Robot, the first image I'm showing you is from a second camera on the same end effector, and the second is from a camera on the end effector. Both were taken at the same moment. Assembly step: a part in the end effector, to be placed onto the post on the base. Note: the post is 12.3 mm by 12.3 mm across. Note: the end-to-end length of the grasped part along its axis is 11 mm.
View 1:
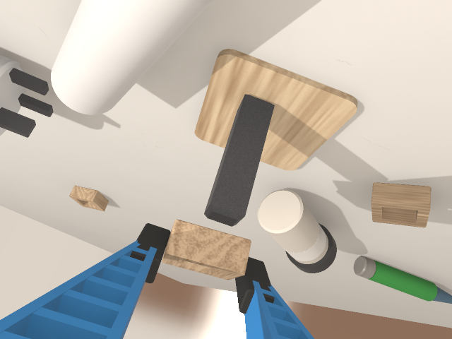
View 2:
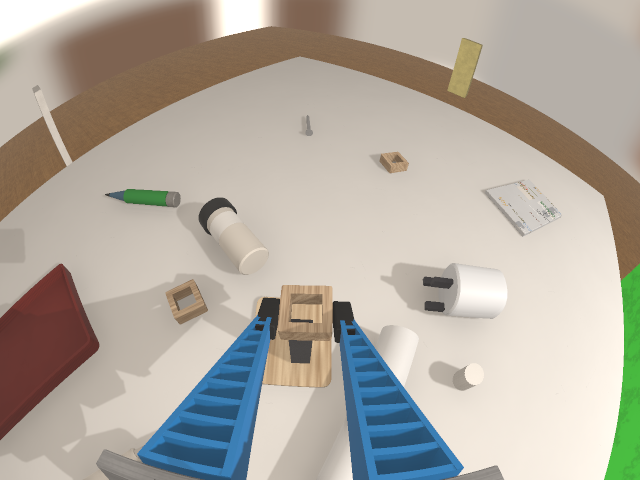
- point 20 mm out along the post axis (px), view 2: x=301, y=313
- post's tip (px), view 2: x=301, y=328
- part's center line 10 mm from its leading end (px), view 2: x=305, y=308

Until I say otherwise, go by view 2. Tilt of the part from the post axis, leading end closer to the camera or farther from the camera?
closer
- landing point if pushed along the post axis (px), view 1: x=213, y=219
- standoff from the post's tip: 6 mm
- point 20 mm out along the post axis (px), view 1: x=205, y=277
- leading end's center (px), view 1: x=207, y=236
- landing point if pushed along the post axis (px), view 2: x=306, y=322
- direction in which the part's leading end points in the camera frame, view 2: [-0.01, 0.66, 0.76]
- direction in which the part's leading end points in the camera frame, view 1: [0.22, -0.89, 0.39]
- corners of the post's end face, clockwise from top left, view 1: x=212, y=211, x=238, y=220, x=231, y=226, x=207, y=218

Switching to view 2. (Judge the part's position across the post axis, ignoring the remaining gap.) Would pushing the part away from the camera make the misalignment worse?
Yes

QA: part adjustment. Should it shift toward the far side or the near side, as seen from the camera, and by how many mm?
Near side, 4 mm
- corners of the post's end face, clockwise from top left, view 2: x=292, y=320, x=310, y=321, x=309, y=337, x=291, y=336
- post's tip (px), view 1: x=222, y=219
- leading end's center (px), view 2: x=306, y=317
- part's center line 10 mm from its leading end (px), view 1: x=200, y=265

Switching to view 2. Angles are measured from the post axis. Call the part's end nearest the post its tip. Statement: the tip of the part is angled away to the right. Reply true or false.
true

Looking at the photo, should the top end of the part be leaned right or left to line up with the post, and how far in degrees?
Right, 3°

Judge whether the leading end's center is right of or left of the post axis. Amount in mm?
right, 3 mm
